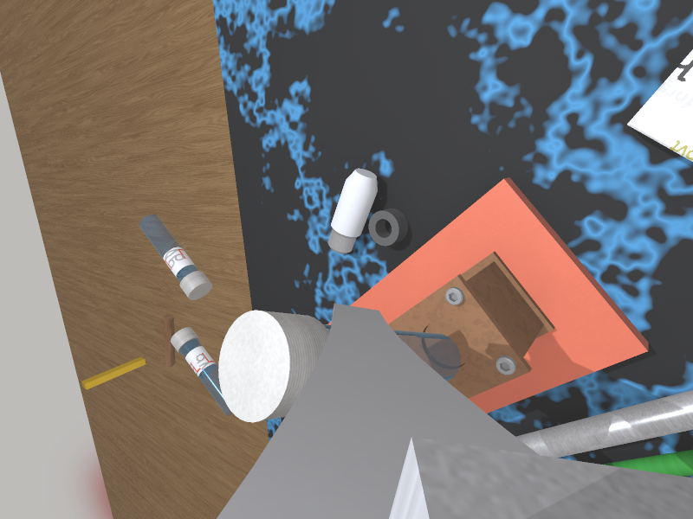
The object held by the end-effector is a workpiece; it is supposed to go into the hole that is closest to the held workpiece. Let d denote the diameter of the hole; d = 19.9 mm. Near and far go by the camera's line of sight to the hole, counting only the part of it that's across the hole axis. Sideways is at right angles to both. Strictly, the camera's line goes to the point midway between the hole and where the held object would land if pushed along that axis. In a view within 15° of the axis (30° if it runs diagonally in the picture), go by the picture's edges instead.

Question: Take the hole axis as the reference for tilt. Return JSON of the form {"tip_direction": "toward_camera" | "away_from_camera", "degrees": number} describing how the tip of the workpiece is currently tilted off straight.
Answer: {"tip_direction": "away_from_camera", "degrees": 18}

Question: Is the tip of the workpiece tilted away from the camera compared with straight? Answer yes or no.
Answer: yes

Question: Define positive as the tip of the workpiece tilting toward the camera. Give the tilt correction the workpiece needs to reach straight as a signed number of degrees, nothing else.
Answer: 18

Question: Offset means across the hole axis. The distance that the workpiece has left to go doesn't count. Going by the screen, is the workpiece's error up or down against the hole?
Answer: The error is down on the screen.

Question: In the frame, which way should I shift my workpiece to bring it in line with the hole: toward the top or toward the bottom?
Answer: top

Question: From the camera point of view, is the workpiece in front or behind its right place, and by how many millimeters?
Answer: Behind, 2.1 mm

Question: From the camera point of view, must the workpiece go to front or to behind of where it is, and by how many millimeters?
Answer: To front, 2.1 mm

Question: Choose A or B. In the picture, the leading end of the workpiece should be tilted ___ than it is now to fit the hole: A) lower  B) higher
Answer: B

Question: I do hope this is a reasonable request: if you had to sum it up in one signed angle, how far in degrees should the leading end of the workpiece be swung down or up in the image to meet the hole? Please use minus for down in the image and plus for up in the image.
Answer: +16°

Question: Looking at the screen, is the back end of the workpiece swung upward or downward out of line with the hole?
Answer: upward
